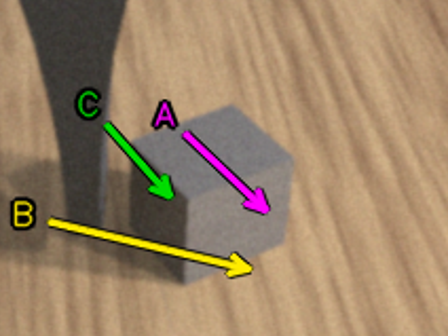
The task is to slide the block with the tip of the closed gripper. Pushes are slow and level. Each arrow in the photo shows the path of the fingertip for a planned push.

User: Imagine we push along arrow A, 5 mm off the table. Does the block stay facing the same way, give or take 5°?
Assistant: No
